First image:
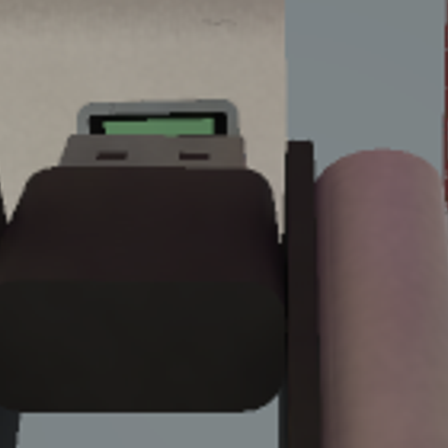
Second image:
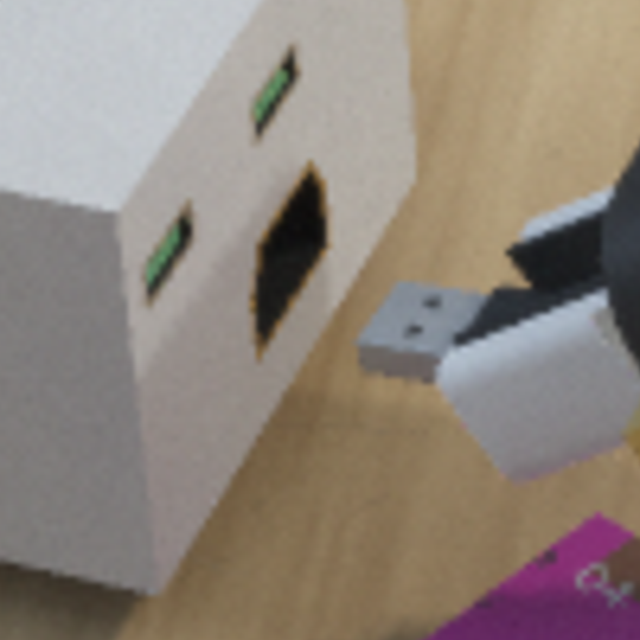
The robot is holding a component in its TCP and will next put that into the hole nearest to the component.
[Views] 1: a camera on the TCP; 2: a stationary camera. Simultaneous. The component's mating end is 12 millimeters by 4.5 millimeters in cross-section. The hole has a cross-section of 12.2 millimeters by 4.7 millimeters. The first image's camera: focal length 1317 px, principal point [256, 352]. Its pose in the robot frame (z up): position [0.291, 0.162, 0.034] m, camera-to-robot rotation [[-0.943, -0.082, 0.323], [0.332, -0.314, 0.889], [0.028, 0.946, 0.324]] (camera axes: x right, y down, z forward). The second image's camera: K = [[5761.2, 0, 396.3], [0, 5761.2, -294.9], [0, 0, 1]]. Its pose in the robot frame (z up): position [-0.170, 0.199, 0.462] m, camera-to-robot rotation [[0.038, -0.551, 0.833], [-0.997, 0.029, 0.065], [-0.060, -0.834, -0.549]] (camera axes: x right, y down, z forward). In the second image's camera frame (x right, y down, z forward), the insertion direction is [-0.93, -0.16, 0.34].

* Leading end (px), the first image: [156, 166]
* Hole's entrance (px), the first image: [158, 139]
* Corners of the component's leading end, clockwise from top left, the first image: [68, 133], [244, 134], [243, 197], [70, 197]
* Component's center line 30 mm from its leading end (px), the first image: [133, 338]
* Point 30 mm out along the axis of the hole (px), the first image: [127, 216]
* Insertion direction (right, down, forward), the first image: [0.00, -0.32, 0.95]
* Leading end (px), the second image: [379, 326]
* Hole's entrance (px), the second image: [168, 253]
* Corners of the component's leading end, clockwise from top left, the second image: [398, 278], [403, 311], [360, 373], [354, 340]
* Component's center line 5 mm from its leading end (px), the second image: [419, 332]
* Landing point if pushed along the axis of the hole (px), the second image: [164, 281]
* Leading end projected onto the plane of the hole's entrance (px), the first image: [178, 109]
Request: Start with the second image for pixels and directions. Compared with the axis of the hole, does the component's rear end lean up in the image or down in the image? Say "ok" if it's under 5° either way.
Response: ok
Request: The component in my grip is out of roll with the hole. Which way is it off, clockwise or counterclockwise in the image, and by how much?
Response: Clockwise, by 2°.
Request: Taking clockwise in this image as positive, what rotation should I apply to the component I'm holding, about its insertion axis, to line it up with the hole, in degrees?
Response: -2°
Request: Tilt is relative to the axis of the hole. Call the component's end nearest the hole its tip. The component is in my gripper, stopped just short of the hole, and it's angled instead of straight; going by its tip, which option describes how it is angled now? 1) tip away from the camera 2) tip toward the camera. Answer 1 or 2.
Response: 1
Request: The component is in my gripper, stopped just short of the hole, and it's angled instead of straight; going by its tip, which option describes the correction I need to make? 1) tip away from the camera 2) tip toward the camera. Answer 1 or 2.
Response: 2
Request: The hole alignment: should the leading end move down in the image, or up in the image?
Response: Up
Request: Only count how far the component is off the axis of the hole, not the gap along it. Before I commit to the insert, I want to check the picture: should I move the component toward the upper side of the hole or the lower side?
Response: Move it toward the upper side in the picture.
